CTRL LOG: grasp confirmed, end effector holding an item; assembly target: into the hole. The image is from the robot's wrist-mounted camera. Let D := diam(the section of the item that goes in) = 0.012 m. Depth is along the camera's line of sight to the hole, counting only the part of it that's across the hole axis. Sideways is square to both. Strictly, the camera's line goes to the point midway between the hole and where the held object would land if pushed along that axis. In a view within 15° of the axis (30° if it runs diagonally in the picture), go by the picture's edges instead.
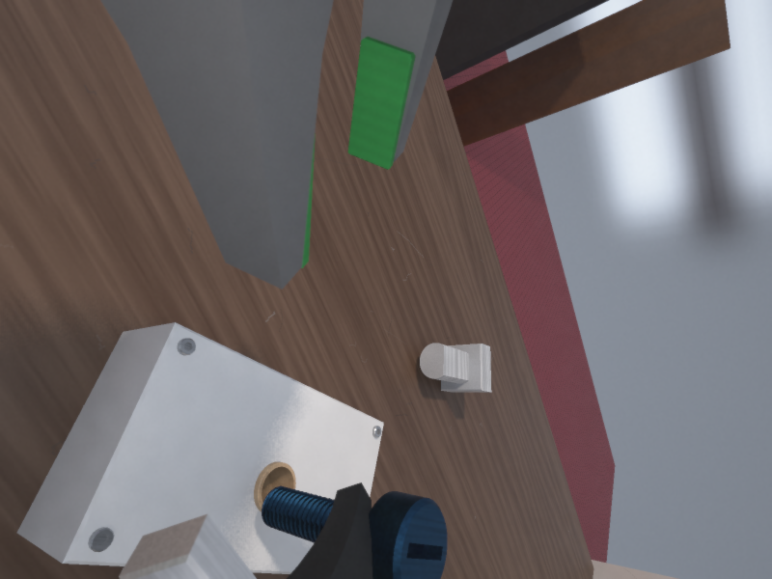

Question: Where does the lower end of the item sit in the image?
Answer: (276, 506)

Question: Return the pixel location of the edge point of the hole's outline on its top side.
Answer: (284, 467)

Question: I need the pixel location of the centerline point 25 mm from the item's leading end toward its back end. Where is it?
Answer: (333, 523)

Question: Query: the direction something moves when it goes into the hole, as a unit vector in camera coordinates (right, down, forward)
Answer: [-0.80, 0.14, 0.58]

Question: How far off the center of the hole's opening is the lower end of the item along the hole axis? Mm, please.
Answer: 6.8 mm

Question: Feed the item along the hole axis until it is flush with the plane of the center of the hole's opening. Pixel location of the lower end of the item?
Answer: (262, 502)

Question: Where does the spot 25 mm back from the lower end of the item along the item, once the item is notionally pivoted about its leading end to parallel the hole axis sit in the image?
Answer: (334, 520)

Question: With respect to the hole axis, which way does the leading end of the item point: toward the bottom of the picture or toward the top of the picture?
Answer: up

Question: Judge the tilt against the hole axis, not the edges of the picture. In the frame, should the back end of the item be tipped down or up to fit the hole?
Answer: up

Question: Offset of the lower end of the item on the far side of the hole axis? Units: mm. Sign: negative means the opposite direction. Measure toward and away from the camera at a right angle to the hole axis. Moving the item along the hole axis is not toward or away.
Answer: -4.7

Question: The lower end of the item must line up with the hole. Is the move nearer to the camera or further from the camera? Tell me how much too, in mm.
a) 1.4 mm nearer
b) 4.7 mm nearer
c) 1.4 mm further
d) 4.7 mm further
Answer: d

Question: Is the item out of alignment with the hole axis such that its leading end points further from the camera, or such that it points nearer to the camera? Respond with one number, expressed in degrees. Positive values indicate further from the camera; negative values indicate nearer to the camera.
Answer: 0

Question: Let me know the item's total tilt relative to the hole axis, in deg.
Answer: 2
